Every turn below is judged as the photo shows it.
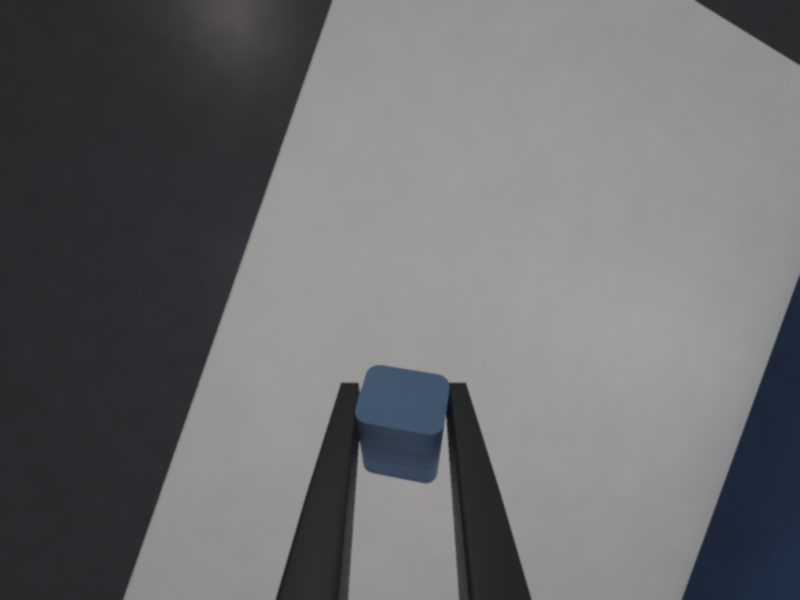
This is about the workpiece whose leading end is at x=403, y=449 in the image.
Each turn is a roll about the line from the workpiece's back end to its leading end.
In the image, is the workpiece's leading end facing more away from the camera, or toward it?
Away
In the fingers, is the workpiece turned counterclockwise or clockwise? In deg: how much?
Clockwise, 11 degrees
